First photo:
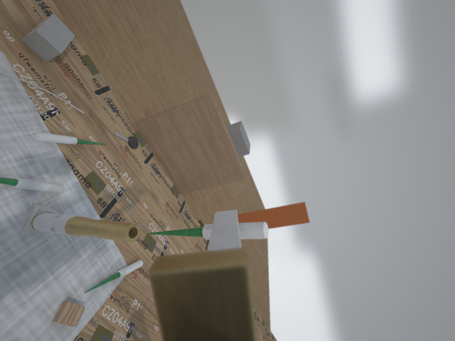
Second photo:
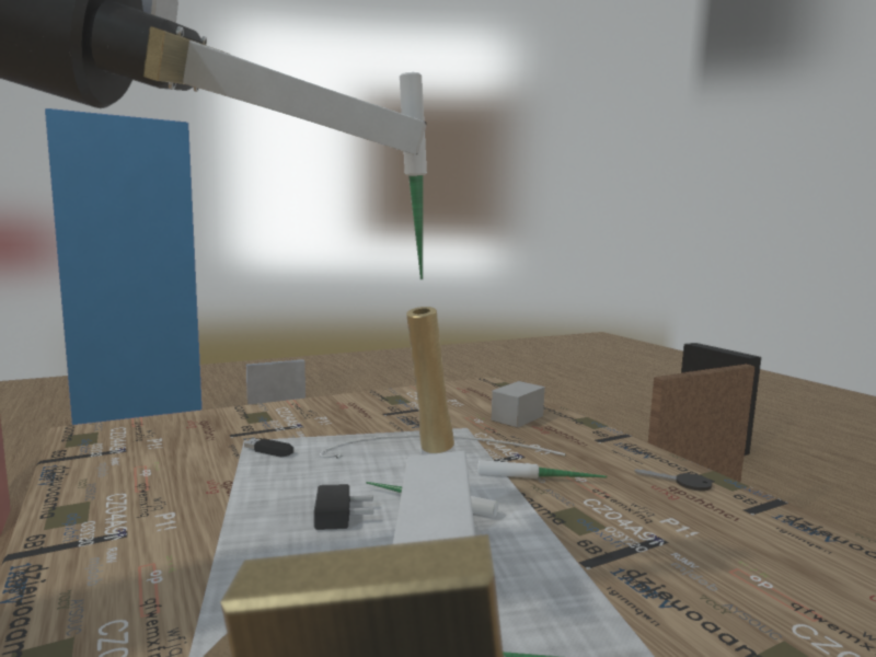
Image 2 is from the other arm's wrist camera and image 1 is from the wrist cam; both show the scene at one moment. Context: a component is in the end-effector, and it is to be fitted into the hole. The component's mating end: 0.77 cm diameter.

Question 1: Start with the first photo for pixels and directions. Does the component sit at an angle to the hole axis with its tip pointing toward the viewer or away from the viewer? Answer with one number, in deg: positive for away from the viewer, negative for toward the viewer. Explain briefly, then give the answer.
Tip at (150, 233)
50 mm back along its center line: (199, 232)
If it were straight, that would be at (198, 239)
The difference has a component of 0.3 px away from the viewer
At about 0.66 px/mm, that's 0.3 / 0.66 = 0.5 mm
Its back end leans asin(0.5 / 50) = 1° that way, so its tip points toward the viewer
Final answer: -1

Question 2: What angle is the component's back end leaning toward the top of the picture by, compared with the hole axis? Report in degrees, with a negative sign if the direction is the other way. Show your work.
Tip at (150, 233)
50 mm back along its center line: (199, 232)
If it were straight, that would be at (198, 239)
The difference has a component of 7.2 px toward the top of the picture
At about 1.34 px/mm, that's 7.2 / 1.34 = 5.4 mm
Its back end leans asin(5.4 / 50) = 6° that way, so its tip points toward the bottom of the picture
Final answer: 6
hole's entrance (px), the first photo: (133, 232)
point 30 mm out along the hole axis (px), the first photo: (159, 235)
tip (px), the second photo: (421, 279)
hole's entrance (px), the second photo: (421, 311)
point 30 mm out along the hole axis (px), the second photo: (415, 258)
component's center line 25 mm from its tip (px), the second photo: (419, 233)
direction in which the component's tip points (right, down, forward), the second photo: [0.05, 0.96, 0.27]
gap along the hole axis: 18.0 mm
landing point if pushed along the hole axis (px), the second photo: (425, 311)
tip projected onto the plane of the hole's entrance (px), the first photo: (135, 231)
